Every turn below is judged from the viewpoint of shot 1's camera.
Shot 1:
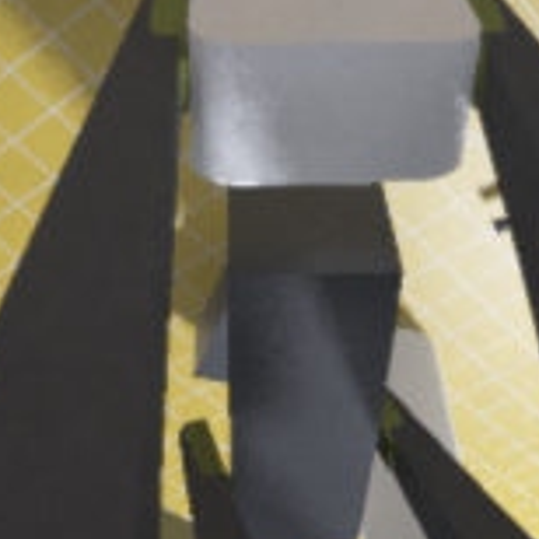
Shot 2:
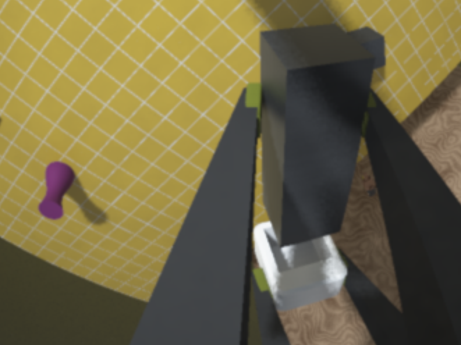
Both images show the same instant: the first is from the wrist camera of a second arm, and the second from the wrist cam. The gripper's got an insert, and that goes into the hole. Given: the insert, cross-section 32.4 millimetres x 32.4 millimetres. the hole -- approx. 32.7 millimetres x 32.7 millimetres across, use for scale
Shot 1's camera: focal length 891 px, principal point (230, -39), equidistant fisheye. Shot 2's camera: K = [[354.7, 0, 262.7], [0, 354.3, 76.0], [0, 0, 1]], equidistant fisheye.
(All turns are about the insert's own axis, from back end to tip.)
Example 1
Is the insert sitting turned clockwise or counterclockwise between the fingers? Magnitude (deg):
17° clockwise
